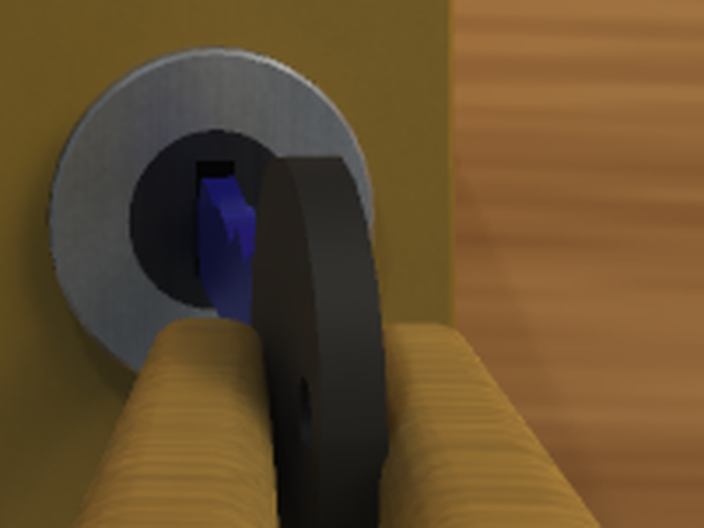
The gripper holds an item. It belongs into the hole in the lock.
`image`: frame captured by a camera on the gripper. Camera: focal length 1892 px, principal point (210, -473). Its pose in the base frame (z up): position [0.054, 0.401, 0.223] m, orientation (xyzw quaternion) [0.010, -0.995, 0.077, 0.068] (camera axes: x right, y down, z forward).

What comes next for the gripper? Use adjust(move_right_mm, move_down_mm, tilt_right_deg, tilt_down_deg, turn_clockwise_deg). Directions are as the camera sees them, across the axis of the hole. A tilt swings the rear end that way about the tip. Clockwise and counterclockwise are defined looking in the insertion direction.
adjust(0.2, -0.1, 0, 0, 0)
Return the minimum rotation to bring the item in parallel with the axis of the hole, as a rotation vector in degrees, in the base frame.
[0, 0, 0]
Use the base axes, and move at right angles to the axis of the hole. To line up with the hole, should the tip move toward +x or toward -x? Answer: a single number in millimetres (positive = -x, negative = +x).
0
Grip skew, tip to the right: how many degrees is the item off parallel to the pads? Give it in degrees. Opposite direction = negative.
-7
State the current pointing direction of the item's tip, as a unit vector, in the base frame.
[-0.01, 0.00, -1.00]
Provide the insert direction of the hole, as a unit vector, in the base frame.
[0.00, 0.00, -1.00]
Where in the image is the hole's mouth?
(214, 218)
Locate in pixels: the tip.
(212, 220)
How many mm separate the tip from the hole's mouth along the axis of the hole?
Can't tell exactly when looking along the axis: about 0 to 16 mm. A look from the side would help.
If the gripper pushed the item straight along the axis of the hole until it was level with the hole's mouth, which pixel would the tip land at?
(212, 220)
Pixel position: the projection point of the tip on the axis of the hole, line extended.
(214, 219)
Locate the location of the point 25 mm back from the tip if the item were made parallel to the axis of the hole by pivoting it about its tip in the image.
(259, 292)
